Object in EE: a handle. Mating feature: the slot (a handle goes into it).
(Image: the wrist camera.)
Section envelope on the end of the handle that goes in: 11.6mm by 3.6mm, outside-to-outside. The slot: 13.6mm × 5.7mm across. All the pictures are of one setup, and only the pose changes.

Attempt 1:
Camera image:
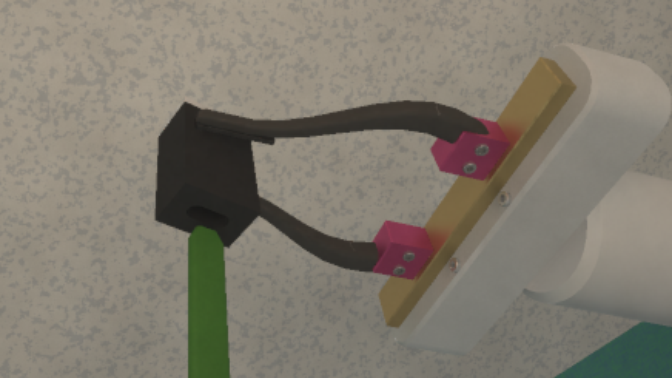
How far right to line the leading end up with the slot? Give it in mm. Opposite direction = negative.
1
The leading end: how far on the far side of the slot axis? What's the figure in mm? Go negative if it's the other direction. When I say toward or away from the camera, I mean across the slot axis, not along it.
5
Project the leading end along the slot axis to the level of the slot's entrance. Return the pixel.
(205, 229)
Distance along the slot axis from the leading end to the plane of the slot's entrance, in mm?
0 mm

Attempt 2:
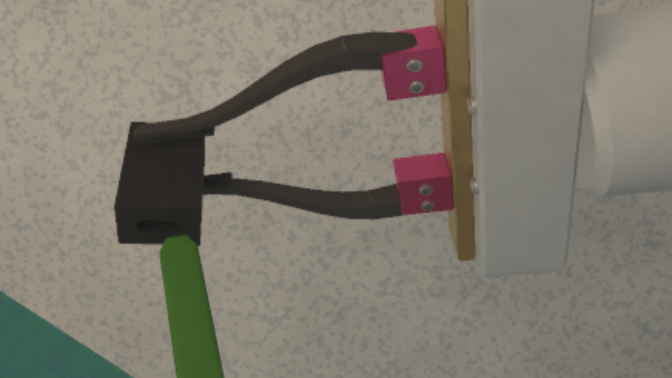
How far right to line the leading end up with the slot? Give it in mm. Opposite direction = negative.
-6
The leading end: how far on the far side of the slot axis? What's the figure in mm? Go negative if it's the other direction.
-1
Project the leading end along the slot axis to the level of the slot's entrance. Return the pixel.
(177, 226)
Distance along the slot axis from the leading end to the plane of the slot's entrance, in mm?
4 mm

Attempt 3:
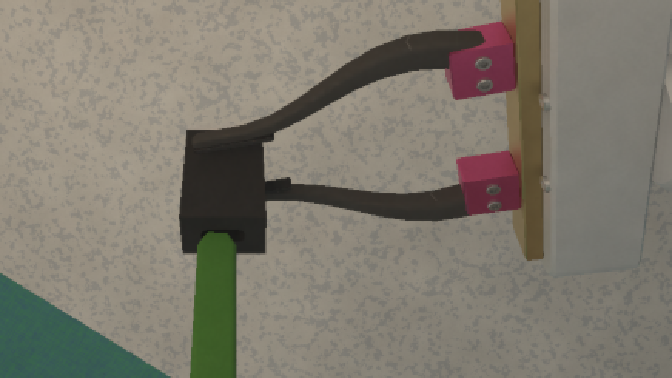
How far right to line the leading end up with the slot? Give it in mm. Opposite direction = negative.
2
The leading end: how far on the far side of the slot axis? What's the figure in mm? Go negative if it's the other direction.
-1
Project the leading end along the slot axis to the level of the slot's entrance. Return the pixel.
(217, 233)
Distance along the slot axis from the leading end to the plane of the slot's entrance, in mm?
1 mm

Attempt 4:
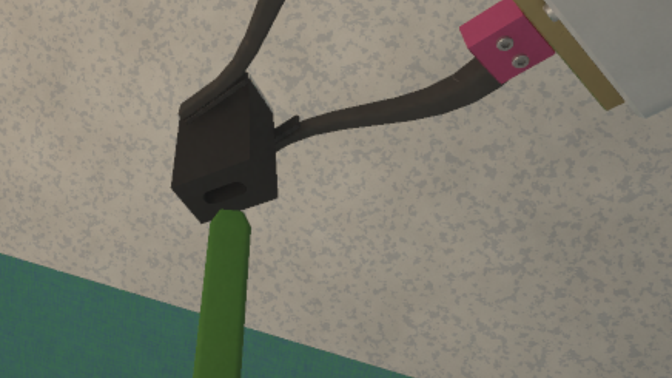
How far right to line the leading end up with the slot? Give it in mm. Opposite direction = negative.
-2
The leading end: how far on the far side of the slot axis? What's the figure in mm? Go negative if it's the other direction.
1
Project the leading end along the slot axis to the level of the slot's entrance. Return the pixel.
(232, 196)
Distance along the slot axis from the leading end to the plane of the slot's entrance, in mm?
6 mm

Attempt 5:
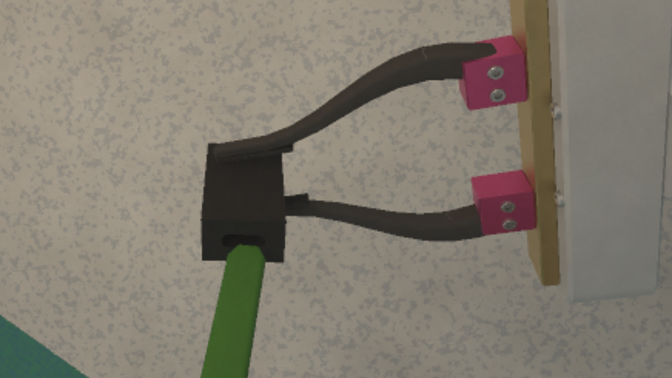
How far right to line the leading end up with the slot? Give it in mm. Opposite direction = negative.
-2
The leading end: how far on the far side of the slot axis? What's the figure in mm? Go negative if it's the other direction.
0
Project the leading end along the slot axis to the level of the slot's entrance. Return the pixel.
(248, 241)
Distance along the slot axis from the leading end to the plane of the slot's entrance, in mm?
3 mm

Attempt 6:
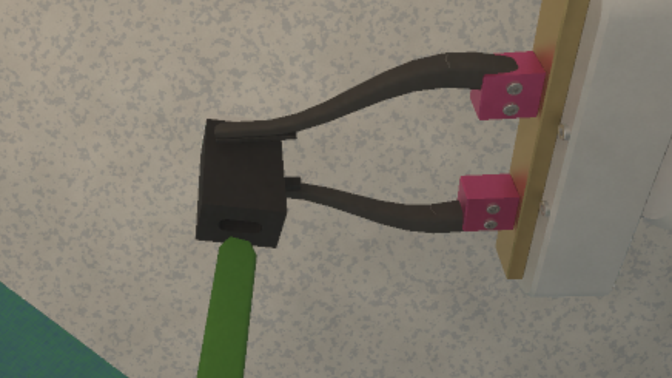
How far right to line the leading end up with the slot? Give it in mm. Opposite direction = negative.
0
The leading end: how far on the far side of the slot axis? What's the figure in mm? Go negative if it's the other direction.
2
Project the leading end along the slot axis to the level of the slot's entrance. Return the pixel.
(239, 230)
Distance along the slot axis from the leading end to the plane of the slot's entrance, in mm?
4 mm

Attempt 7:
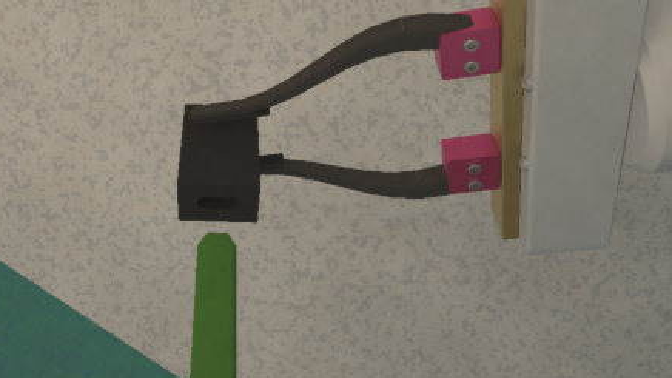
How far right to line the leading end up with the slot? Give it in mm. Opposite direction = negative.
0
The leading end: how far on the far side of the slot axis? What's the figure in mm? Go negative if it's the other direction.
0
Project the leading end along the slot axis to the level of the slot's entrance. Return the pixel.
(218, 203)
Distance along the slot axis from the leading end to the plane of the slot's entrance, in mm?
12 mm

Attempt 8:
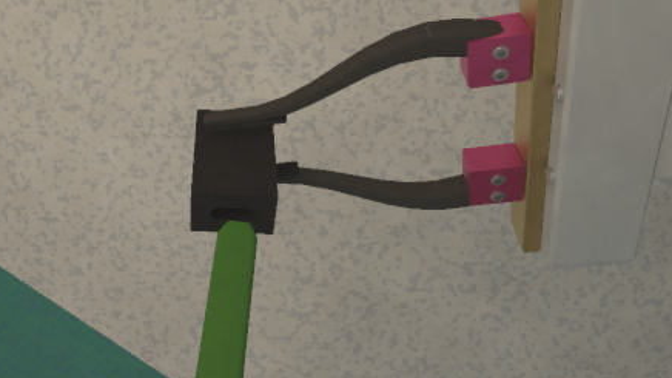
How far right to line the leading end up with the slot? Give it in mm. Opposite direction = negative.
-2
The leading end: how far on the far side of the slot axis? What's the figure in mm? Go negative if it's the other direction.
-3
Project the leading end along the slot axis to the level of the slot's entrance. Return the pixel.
(238, 207)
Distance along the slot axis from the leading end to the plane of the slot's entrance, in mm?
6 mm
